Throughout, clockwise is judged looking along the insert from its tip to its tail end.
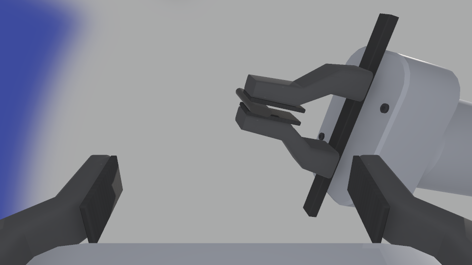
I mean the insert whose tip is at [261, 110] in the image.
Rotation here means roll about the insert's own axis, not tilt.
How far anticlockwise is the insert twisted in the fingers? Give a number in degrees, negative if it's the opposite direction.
-4
